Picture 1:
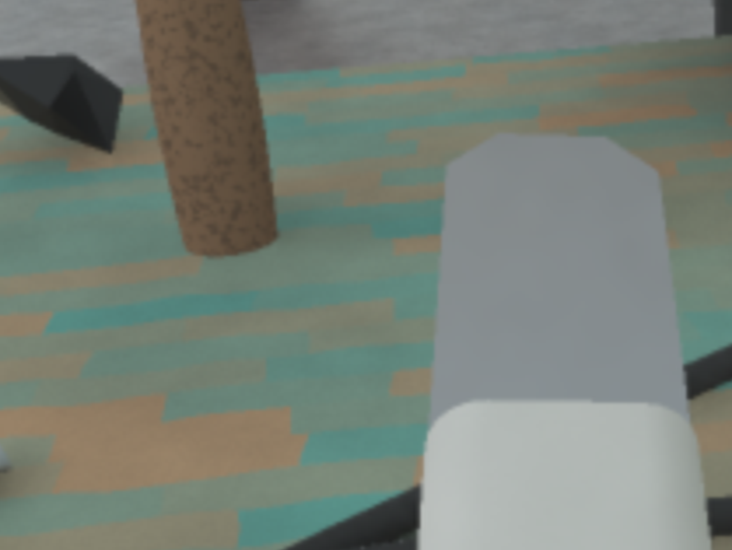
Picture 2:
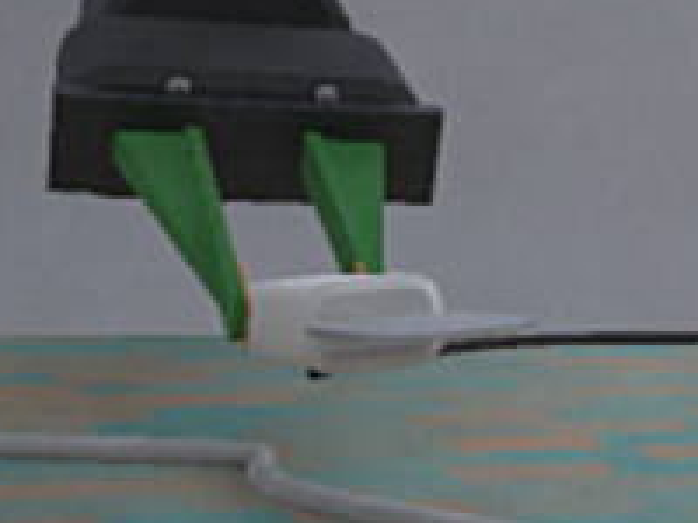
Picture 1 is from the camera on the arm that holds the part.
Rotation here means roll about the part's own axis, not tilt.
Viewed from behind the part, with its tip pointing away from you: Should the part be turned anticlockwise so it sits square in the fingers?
Yes

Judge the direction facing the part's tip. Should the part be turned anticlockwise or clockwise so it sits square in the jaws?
Clockwise

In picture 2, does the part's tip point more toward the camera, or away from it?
Toward

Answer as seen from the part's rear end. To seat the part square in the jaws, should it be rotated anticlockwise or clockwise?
Anticlockwise
